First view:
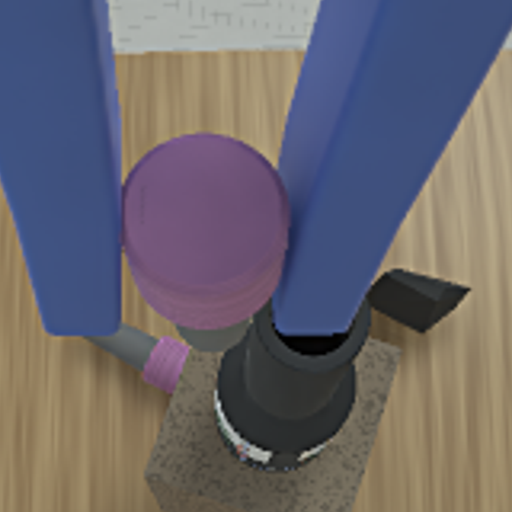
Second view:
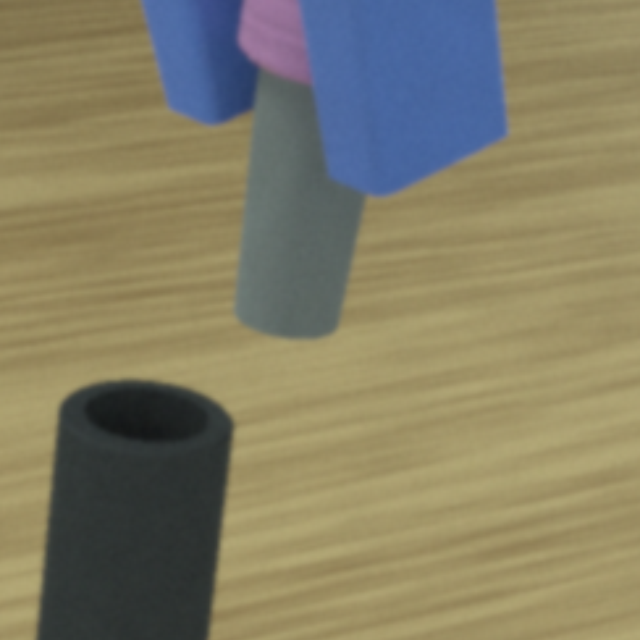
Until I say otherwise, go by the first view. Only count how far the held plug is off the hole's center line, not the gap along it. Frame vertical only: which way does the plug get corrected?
Toward the top
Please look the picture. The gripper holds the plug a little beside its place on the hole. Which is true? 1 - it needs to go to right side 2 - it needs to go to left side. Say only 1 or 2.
1
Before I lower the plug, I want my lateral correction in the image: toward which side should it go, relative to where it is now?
The right.
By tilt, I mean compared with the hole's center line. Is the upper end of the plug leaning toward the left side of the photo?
Yes
